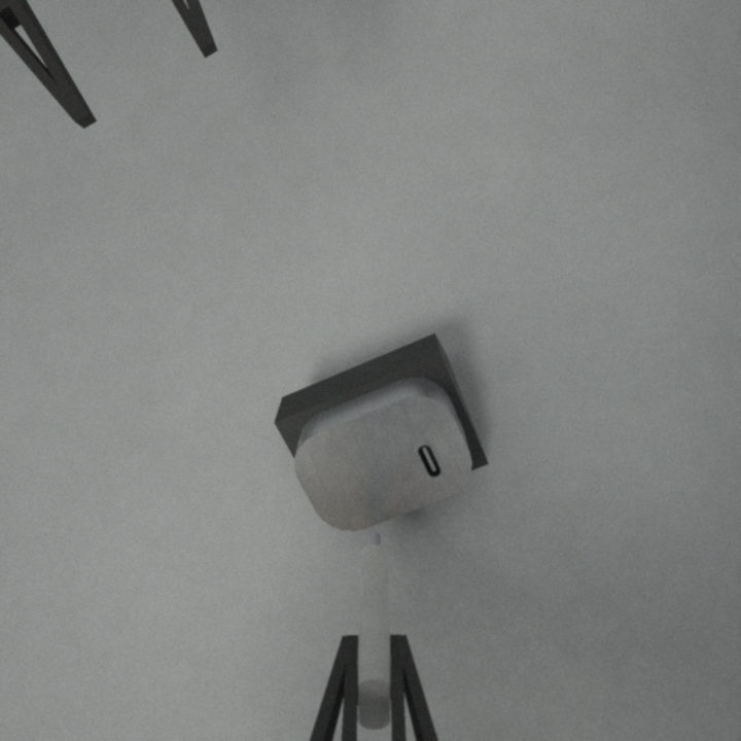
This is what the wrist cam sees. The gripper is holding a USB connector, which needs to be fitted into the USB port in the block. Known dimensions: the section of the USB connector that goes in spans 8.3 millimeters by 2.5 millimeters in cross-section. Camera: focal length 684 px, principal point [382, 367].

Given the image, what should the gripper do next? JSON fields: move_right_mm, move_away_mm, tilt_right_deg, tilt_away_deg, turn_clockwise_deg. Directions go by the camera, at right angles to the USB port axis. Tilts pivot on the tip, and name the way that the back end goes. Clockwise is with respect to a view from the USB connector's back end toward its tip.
{"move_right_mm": 13.9, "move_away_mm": -17.1, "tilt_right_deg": 0, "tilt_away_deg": 0, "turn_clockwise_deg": -24}
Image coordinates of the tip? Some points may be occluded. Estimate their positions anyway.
[374, 546]
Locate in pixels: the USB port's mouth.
[429, 461]
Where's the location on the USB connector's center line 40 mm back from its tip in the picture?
[374, 683]
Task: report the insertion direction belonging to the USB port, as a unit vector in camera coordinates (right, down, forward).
[-0.01, -0.36, 0.93]
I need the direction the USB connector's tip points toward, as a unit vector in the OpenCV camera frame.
[-0.01, -0.36, 0.93]
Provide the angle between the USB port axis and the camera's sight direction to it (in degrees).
29°
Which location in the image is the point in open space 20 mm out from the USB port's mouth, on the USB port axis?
[436, 508]
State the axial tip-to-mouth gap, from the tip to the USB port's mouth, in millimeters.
8.0 mm
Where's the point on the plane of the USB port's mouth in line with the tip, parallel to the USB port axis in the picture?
[375, 526]
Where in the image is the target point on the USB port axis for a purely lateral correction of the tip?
[432, 478]
